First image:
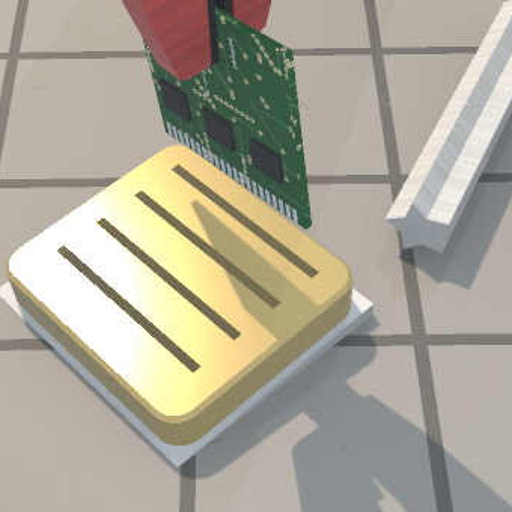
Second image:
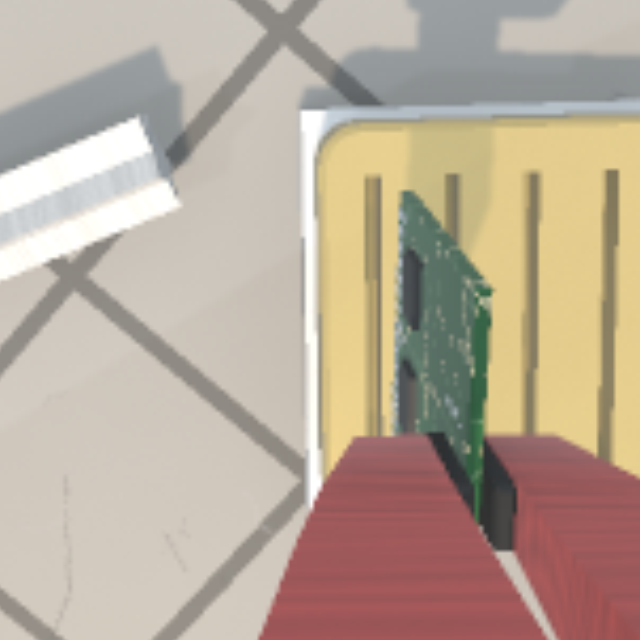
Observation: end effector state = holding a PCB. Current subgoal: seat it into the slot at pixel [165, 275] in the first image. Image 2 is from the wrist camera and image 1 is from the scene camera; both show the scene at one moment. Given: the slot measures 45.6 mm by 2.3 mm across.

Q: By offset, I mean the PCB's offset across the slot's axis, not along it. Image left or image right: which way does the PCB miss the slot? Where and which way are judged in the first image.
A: Image right

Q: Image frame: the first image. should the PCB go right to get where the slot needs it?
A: no

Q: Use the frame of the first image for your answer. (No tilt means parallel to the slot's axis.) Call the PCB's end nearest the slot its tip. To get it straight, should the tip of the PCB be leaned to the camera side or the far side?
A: Lean it 4° to the far side.

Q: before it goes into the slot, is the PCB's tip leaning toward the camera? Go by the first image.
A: yes

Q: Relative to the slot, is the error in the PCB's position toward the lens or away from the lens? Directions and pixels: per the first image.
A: Away from the lens

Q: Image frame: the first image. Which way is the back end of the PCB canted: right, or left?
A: It's canted left.
